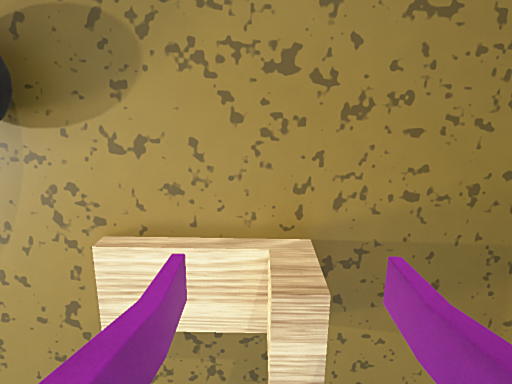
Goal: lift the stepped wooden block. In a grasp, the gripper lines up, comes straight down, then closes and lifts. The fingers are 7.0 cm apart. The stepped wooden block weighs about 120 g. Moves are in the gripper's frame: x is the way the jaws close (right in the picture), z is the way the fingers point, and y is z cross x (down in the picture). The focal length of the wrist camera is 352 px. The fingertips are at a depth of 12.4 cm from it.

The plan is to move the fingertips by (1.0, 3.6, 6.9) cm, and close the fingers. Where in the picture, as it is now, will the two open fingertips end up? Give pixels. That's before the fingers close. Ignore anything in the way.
(230, 275) and (354, 277)

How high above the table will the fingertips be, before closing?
2.7 cm

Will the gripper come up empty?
No
